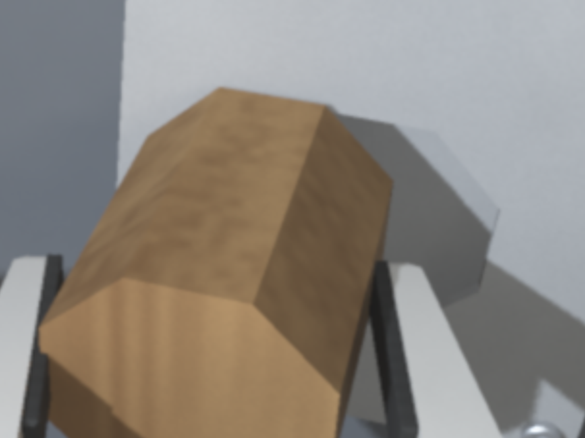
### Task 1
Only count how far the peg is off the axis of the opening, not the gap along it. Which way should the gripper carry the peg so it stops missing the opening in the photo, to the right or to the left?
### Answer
It should carry it to the right.
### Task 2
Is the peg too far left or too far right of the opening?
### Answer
left
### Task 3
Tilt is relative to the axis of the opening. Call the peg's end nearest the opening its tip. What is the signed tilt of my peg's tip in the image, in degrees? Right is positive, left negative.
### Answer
3°
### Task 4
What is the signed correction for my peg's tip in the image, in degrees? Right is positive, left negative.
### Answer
-3°
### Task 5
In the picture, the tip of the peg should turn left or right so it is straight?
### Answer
left
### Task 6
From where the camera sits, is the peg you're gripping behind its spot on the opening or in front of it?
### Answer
In front
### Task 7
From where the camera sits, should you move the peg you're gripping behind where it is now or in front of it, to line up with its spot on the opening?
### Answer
Behind
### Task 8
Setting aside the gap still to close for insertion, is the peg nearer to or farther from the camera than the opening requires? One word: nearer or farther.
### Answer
nearer
